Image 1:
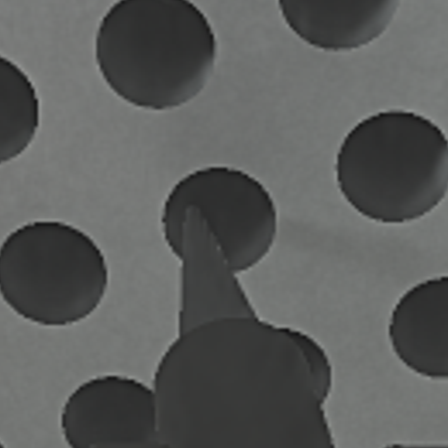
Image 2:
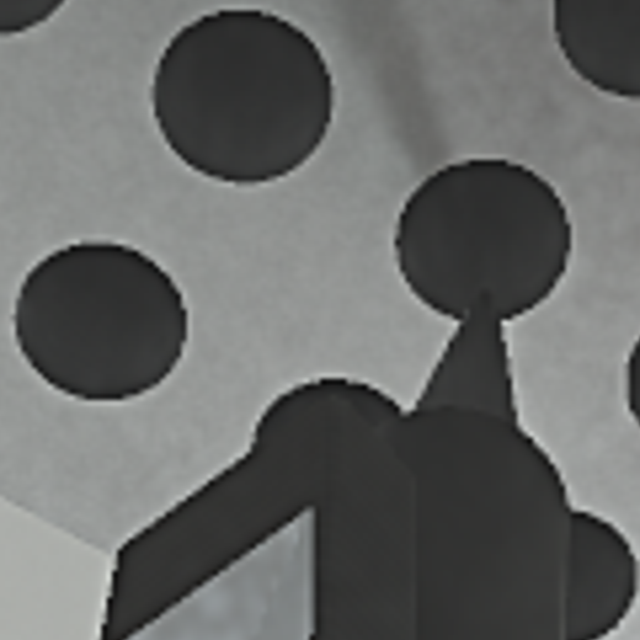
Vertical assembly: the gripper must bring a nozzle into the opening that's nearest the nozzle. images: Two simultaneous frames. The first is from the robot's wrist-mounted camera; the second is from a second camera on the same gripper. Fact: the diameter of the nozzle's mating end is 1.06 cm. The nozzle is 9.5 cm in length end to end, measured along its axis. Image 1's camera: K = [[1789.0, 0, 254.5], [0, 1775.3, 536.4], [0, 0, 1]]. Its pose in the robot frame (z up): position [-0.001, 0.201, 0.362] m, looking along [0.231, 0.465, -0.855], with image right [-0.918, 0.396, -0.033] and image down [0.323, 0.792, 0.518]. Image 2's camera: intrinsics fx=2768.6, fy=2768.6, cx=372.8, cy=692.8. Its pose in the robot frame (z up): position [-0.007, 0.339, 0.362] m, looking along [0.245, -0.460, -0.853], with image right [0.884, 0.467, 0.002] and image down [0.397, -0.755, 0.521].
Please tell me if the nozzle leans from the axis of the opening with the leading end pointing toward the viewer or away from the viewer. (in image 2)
away
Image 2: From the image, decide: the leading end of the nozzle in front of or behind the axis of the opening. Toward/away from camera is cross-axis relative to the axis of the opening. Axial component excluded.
behind
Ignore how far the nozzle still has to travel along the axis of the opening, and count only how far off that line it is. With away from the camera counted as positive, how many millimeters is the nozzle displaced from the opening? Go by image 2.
3.7 mm
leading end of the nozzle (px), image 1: [192, 214]
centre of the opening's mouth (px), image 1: [219, 222]
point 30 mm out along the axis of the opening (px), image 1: [205, 324]
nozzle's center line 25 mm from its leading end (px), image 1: [211, 298]
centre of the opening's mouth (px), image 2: [483, 242]
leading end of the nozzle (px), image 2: [485, 304]
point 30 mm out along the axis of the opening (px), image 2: [498, 407]
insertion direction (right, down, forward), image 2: [0.00, -0.52, 0.85]
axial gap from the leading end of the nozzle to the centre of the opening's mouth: 3.4 mm
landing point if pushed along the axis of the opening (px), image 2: [483, 287]
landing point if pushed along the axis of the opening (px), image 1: [194, 204]
